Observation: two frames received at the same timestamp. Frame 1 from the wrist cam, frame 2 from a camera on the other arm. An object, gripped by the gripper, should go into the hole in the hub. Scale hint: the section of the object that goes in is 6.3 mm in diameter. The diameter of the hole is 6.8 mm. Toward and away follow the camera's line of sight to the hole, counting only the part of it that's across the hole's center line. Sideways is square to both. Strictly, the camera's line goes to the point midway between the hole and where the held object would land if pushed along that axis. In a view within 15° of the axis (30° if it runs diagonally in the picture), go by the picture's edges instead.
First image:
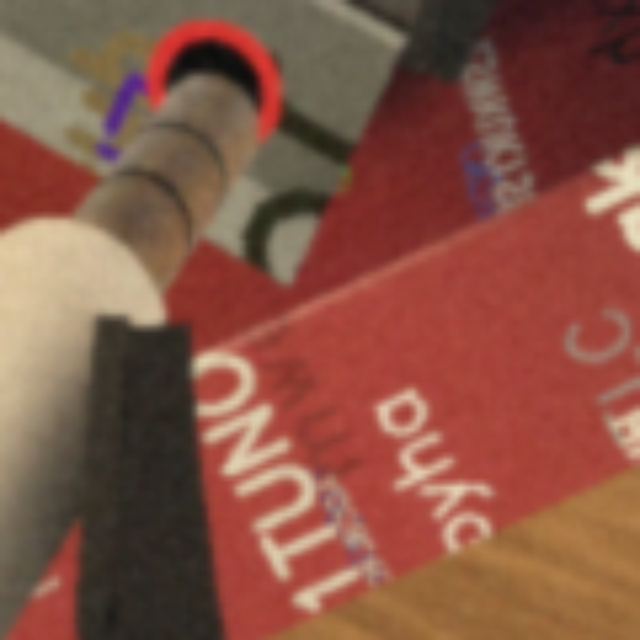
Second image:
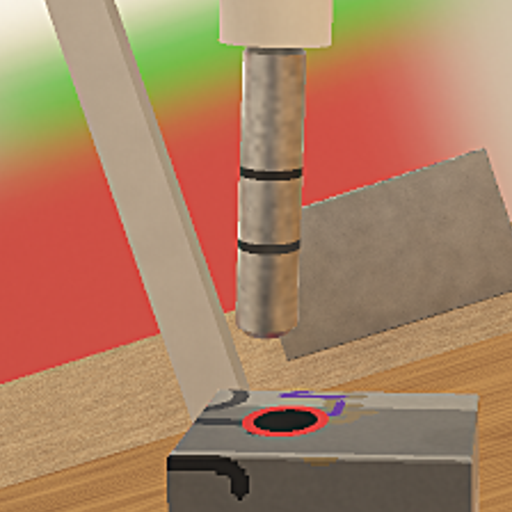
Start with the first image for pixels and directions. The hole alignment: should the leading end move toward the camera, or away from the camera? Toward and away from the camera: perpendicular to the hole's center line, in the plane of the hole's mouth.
Away

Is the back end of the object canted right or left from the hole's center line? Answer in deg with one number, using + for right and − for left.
-3

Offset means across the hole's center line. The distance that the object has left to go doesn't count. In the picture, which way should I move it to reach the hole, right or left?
left

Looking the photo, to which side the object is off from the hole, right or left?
Right

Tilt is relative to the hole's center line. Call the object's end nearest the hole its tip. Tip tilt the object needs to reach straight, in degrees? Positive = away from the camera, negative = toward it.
-2°
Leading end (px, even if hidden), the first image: (213, 121)
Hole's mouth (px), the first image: (213, 88)
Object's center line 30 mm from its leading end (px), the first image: (64, 328)
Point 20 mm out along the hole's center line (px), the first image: (135, 228)
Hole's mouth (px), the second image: (285, 420)
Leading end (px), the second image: (266, 331)
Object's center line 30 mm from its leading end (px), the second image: (275, 42)
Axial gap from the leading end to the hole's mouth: 10.6 mm
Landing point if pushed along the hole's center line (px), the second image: (267, 432)
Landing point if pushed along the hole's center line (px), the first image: (250, 53)
